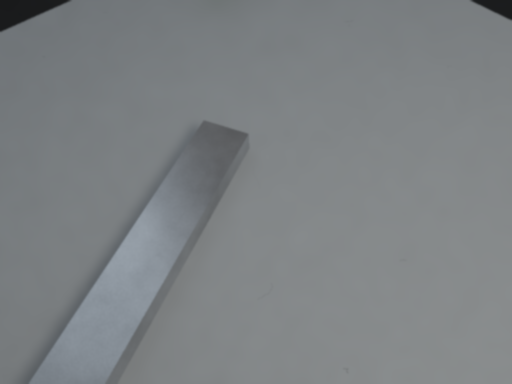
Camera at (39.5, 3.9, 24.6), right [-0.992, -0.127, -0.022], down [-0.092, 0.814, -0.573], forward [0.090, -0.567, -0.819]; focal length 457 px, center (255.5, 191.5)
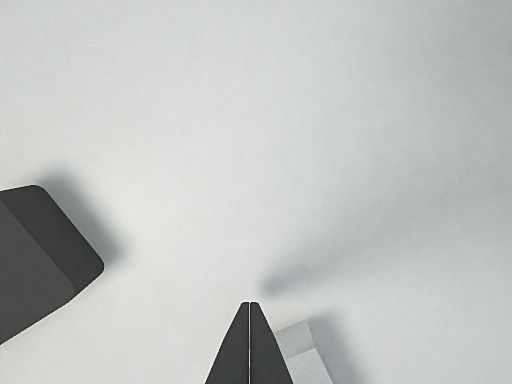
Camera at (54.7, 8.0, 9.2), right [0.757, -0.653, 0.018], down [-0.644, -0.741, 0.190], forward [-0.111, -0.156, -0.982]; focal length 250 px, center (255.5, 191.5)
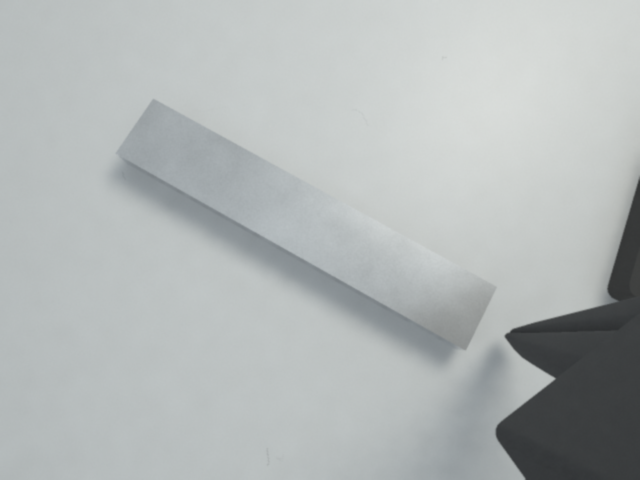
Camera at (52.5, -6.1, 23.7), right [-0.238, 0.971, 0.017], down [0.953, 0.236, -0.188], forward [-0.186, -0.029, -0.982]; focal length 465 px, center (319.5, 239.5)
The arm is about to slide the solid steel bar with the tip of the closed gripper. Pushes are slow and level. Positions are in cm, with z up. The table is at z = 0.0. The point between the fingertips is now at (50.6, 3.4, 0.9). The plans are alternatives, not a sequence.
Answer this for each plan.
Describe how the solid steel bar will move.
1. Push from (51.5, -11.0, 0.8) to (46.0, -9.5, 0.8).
It slides, and turns clockwise by about 15° (seen from above).
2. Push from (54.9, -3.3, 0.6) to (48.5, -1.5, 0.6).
It slides, and turns counterclockwise by about 15° (seen from above).
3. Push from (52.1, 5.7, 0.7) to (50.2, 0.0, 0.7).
It slides along with almost no turn.
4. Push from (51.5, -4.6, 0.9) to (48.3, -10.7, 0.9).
It slides along with almost no turn.
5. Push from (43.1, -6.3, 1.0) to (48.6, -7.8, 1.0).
It slides, and turns clockwise by about 15° (seen from above).
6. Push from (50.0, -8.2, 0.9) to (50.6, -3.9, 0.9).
It slides along with almost no turn.
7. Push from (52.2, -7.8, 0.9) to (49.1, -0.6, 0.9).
It slides, and turns counterclockwise by about 10° (seen from above).
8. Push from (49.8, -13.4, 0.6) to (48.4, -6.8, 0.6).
It slides along with almost no turn.
